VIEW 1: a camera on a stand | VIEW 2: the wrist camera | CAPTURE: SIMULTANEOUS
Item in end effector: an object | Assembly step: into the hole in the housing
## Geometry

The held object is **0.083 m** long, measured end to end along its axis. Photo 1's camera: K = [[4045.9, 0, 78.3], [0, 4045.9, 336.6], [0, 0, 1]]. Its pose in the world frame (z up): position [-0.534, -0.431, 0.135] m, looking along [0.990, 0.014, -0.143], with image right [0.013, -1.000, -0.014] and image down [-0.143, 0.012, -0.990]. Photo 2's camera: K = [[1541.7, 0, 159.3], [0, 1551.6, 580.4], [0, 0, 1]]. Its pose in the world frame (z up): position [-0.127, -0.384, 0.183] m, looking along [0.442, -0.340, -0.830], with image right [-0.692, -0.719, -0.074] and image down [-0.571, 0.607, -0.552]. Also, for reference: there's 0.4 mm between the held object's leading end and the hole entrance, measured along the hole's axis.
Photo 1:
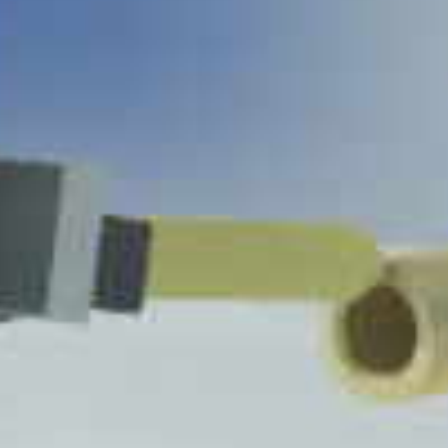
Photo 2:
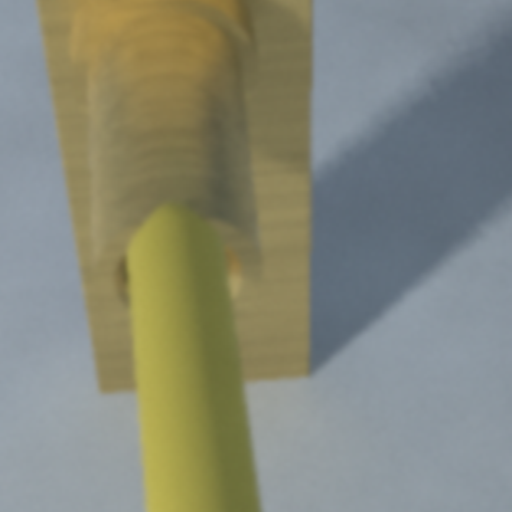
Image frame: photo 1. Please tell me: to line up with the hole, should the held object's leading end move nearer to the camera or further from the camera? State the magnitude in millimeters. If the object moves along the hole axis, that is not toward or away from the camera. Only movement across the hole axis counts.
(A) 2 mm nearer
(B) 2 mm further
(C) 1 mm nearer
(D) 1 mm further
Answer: B
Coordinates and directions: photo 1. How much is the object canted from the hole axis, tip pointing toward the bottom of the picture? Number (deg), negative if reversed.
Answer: 6
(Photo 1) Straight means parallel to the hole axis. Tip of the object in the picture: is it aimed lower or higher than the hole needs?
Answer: lower
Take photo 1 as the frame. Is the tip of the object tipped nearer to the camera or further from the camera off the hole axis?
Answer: Further
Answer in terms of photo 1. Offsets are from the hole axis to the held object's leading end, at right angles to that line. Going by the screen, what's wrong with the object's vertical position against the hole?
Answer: It's high
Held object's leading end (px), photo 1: (372, 262)
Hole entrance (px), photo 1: (374, 331)
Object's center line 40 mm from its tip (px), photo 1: (167, 258)
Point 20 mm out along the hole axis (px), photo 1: (272, 351)
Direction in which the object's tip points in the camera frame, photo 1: [0.65, 0.00, 0.76]
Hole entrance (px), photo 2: (178, 278)
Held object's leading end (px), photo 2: (172, 219)
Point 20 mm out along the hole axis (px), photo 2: (187, 424)
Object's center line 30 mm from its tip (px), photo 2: (194, 425)
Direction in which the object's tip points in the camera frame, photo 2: [-0.06, -0.76, 0.65]
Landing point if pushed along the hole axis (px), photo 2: (172, 217)
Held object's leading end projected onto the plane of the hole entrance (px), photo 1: (374, 261)
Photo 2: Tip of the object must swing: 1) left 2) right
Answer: 2
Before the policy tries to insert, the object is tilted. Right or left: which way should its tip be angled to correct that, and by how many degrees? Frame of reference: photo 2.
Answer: Right, 2 degrees
